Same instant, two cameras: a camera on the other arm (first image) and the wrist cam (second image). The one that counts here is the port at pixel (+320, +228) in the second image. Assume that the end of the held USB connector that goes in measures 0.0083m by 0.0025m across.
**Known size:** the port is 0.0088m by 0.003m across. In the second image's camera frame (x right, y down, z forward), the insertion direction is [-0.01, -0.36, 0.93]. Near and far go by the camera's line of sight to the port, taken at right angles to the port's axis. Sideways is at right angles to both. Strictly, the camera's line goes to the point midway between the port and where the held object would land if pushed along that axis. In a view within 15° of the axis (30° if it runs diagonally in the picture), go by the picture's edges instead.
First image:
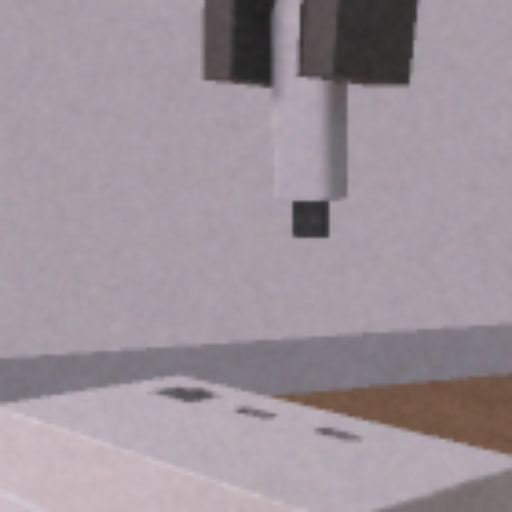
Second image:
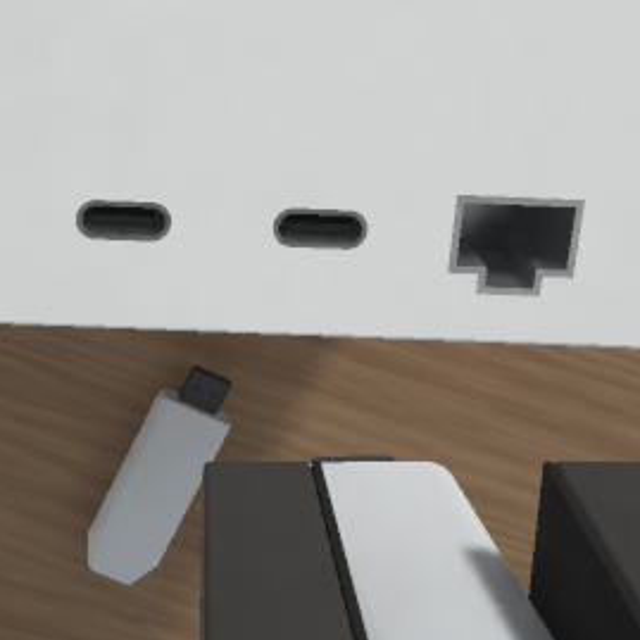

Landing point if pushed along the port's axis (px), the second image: x=308, y=349

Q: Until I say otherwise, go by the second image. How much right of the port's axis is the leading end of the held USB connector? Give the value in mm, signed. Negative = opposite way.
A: -6.1
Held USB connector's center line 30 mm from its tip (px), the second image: x=423, y=622

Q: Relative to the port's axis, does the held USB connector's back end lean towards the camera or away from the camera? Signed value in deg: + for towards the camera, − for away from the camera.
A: 1.6

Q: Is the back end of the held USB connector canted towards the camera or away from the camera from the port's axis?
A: Towards
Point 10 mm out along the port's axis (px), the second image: x=333, y=254
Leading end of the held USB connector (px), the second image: x=352, y=468
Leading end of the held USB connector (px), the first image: x=310, y=237

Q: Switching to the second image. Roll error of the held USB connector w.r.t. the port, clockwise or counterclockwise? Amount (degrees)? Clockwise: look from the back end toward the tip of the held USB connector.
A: Counterclockwise, 2.6 deg

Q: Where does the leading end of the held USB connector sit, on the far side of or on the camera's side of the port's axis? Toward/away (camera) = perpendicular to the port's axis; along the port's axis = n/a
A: Far side

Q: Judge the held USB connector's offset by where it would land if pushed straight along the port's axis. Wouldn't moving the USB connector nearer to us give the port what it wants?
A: Yes
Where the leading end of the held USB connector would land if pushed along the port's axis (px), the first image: x=305, y=402
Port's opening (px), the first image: x=255, y=413

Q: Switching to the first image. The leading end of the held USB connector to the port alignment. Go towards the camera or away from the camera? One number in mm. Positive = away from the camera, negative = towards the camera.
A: -9.5

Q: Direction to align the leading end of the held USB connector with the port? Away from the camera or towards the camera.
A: Towards
